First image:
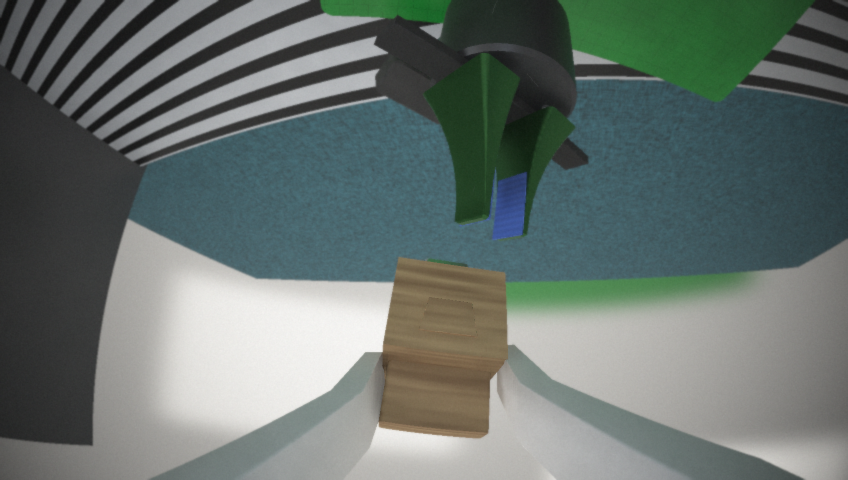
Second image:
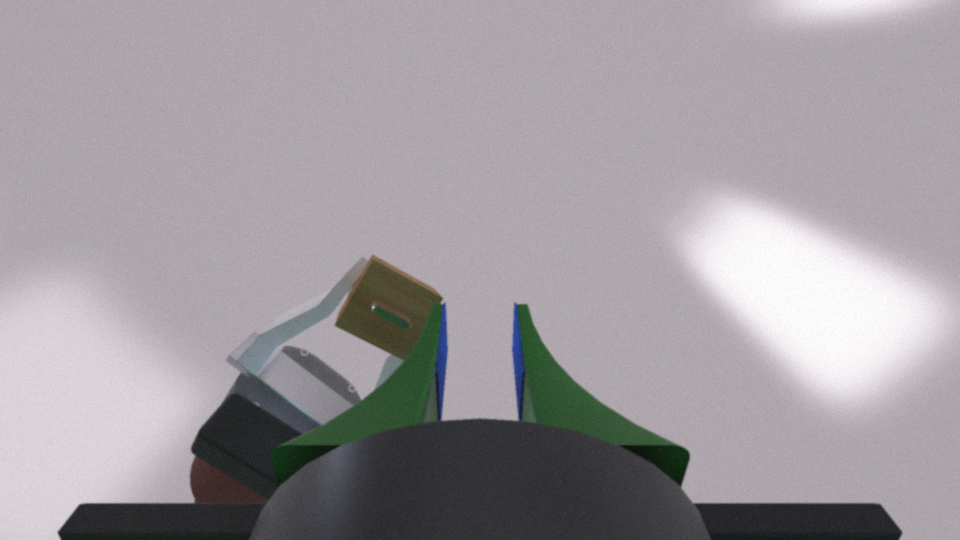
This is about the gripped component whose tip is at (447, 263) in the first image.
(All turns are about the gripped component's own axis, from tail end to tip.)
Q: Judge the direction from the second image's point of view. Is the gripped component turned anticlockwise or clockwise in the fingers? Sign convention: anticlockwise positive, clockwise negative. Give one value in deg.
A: 10
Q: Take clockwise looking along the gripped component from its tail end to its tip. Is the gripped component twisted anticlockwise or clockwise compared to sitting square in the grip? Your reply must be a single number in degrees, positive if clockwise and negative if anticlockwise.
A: 10
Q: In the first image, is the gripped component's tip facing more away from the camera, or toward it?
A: away
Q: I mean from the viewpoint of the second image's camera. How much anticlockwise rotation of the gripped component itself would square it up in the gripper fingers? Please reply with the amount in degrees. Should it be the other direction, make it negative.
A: -10
